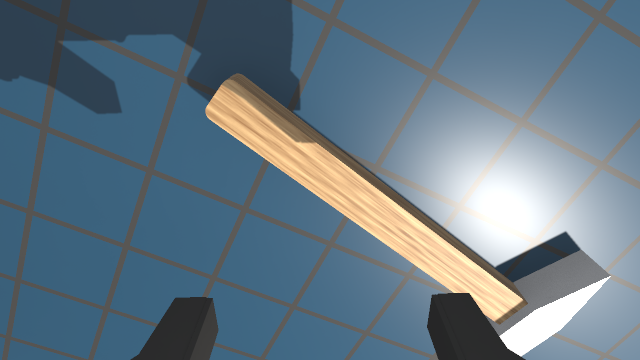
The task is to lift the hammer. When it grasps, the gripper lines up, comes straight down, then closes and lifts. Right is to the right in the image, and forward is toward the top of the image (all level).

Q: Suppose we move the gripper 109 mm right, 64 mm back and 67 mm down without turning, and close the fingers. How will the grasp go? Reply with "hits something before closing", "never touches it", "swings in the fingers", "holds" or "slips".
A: holds
